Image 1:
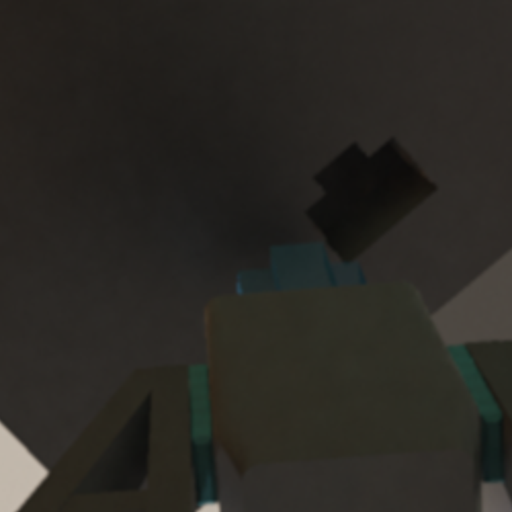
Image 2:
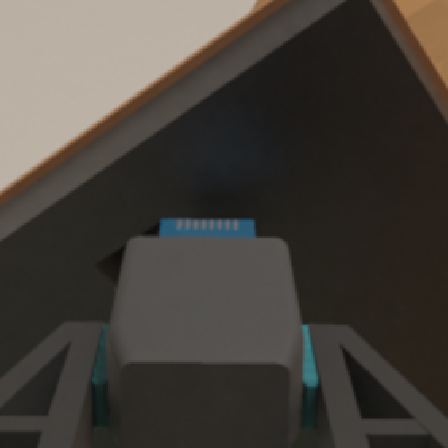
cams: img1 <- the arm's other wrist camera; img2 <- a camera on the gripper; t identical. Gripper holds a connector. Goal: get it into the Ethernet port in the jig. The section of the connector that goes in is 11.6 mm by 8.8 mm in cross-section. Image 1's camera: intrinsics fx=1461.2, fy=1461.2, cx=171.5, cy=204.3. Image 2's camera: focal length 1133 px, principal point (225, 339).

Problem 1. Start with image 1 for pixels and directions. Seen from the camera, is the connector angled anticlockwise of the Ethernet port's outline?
No

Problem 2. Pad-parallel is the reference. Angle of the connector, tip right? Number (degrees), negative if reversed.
0

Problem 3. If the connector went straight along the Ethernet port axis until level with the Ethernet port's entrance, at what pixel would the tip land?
(285, 272)

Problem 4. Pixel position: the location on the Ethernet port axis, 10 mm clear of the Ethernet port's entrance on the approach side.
(391, 223)

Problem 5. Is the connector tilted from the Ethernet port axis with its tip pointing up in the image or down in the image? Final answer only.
up

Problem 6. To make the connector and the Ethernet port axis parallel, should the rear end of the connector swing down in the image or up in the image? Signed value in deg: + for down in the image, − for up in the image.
-2

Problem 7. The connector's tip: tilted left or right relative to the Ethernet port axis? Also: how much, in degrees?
4° right

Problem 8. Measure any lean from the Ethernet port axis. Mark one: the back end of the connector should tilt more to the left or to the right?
right

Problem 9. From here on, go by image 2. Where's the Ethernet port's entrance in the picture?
(146, 262)

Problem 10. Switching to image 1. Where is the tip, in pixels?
(299, 297)

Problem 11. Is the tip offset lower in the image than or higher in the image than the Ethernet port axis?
lower

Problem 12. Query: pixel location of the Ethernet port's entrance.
(370, 201)

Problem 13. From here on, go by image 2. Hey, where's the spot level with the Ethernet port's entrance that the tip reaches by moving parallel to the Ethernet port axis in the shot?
(213, 219)

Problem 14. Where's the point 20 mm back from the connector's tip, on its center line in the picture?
(206, 301)

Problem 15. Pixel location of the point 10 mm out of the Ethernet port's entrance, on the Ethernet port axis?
(136, 290)

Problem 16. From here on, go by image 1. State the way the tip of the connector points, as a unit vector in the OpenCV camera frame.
[0.00, -0.26, 0.97]

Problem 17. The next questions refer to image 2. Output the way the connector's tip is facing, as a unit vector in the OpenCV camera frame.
[-0.01, -0.40, 0.92]

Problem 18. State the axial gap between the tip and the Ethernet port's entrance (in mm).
10

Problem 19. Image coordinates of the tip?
(207, 244)

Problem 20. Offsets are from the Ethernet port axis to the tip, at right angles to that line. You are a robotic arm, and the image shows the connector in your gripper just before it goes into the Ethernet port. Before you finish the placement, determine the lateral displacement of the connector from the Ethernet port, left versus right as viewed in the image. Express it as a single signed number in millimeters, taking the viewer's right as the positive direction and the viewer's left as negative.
+7 mm

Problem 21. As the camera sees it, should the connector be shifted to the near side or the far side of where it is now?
the far side

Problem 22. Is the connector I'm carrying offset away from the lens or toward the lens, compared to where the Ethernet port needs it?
It's offset toward the lens.
